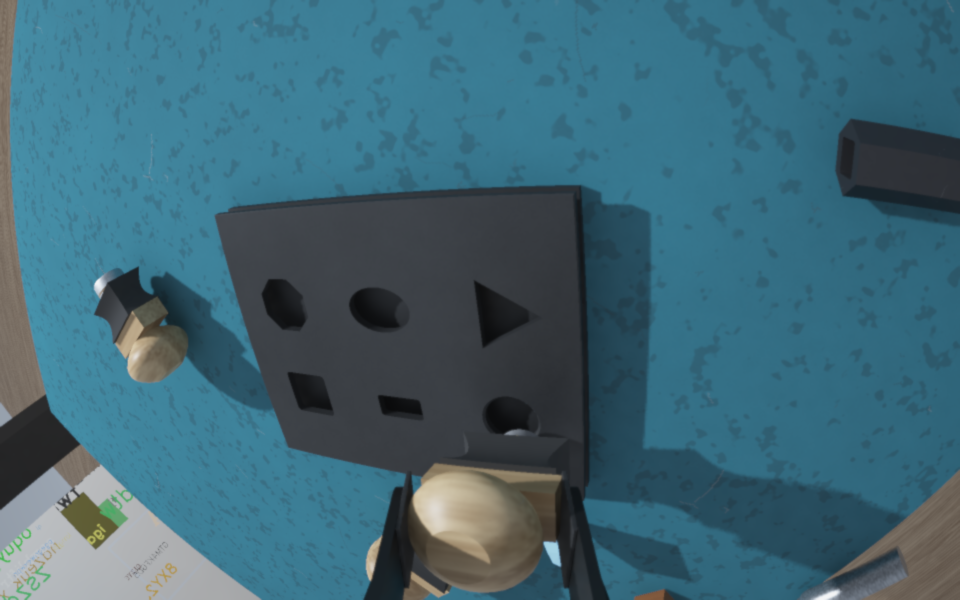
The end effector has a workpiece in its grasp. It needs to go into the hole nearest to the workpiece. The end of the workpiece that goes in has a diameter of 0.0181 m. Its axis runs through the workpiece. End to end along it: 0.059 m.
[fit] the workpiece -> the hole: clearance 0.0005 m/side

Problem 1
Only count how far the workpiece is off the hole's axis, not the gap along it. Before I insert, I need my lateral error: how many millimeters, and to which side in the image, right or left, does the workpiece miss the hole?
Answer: 8 mm, right

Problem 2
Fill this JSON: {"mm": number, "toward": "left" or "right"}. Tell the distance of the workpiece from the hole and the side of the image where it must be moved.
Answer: {"mm": 8, "toward": "left"}

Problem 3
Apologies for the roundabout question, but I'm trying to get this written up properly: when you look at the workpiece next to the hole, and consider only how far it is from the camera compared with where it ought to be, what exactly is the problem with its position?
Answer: It's too far from the camera

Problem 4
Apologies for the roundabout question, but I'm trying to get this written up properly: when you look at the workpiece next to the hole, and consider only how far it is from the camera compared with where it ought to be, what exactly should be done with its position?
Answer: Move it closer to the camera

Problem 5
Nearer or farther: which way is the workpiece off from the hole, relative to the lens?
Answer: Farther

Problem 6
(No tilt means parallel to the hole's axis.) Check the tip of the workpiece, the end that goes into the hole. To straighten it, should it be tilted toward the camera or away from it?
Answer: Toward the camera

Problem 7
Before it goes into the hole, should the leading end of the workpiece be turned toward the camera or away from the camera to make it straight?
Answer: toward

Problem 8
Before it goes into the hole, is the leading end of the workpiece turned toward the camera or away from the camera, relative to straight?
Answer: away

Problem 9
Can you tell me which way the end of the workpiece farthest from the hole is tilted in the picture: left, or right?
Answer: Left

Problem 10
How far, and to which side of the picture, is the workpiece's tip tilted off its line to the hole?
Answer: 5° to the right
